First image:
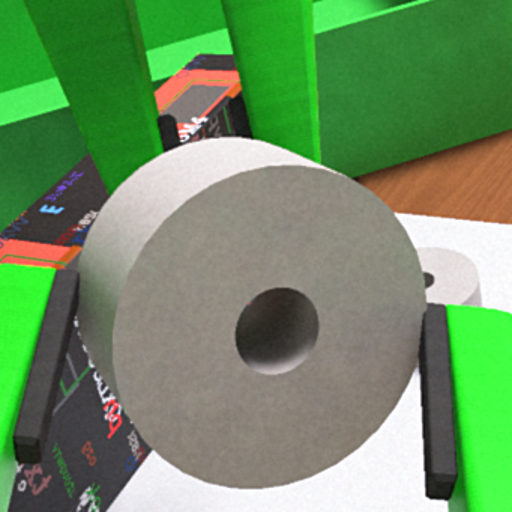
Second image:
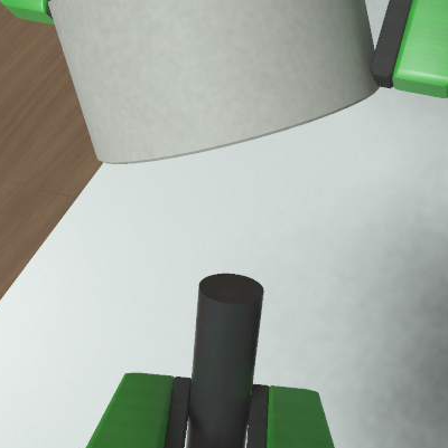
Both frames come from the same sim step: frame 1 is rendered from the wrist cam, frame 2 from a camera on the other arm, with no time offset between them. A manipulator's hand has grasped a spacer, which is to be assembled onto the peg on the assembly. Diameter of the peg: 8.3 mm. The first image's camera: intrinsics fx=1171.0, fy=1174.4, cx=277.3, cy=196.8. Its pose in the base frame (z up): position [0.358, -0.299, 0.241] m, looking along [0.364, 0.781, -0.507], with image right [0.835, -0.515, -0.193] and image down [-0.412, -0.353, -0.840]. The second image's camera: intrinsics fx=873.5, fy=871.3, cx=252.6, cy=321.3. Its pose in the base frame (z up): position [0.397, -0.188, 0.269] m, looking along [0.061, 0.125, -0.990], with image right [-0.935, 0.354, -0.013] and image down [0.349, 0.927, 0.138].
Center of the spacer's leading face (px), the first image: (221, 284)
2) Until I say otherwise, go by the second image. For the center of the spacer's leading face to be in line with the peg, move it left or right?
Right
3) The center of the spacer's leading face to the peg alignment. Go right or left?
Right
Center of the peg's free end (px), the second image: (231, 288)
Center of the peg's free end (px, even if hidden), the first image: (222, 254)
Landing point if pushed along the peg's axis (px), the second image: (222, 291)
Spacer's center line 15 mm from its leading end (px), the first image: (270, 324)
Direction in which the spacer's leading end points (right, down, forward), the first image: [-0.37, -0.20, 0.91]
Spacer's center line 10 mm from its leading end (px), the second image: (215, 30)
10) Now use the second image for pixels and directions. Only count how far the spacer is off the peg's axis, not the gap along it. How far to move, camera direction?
1.0 mm away from the camera.
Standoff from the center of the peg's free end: 22.0 mm
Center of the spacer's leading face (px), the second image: (238, 120)
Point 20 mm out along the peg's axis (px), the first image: (214, 291)
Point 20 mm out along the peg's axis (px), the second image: (246, 135)
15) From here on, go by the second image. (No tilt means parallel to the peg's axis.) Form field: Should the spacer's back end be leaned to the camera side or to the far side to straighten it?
The back end should be leaned 8° to the camera side.
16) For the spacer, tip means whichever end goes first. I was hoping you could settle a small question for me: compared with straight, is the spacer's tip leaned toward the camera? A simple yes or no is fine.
Yes
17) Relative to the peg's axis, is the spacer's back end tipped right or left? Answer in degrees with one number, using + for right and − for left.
-20
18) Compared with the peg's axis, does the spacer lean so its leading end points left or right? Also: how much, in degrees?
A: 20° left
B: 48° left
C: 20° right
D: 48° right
C
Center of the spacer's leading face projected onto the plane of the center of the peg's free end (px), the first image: (229, 244)
